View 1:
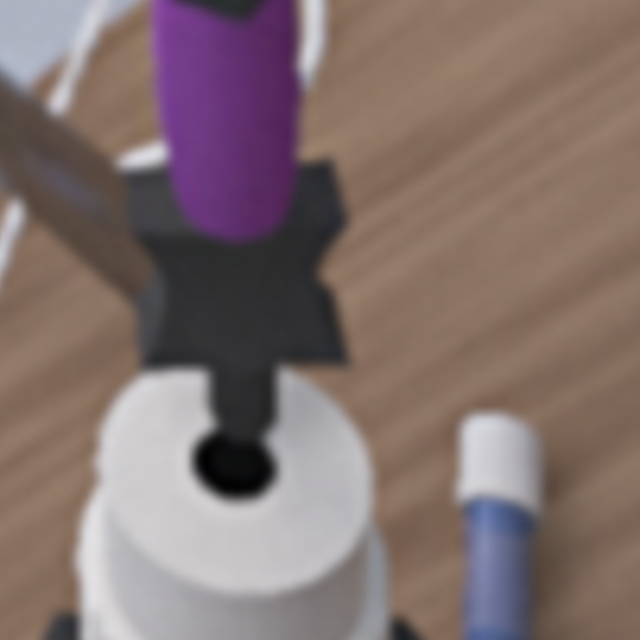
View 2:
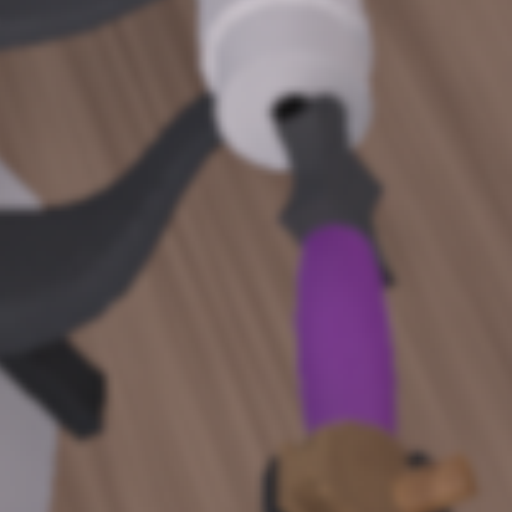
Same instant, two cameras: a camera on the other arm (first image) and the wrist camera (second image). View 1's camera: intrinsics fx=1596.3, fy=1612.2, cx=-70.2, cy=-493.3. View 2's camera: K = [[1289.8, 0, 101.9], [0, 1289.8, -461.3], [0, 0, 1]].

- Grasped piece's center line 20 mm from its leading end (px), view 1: [232, 182]
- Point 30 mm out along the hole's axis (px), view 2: [329, 358]
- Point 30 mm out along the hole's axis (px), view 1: [234, 83]
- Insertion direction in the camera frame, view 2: [0.03, -0.36, 0.93]
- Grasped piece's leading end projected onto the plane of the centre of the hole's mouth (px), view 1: [243, 418]
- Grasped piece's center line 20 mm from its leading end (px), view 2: [337, 260]
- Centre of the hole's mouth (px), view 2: [294, 111]
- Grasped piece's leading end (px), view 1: [243, 411]

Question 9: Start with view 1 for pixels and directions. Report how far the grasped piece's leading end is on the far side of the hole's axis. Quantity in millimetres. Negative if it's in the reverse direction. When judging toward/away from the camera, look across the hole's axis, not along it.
3.6
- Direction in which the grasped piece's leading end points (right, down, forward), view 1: [0.10, 0.93, 0.36]
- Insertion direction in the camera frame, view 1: [0.06, 0.95, 0.32]

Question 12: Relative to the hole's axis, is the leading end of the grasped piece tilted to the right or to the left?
Right

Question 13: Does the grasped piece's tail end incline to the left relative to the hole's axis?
Yes
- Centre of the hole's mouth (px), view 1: [233, 463]
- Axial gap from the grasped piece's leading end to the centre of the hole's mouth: 0.6 mm
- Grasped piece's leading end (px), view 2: [325, 108]

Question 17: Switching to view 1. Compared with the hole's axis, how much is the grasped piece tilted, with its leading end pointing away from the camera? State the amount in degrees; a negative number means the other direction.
3

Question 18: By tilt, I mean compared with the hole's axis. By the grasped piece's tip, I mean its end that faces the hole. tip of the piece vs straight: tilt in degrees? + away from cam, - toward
+3°

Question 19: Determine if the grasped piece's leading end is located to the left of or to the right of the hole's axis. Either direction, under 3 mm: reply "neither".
neither
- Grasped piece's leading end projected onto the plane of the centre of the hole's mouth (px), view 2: [325, 104]

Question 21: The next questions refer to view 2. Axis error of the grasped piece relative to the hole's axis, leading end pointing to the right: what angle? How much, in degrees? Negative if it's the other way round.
4

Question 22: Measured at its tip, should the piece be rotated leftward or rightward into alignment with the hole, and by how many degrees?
Leftward, 4°
